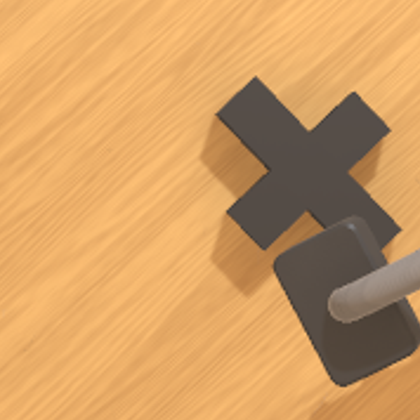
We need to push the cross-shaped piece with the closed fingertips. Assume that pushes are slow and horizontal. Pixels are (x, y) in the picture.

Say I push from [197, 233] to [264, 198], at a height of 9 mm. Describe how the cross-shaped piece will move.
It slides along with almost no turn.

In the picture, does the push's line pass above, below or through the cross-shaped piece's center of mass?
Through it

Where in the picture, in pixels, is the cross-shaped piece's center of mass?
[307, 171]

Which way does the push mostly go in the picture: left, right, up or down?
right
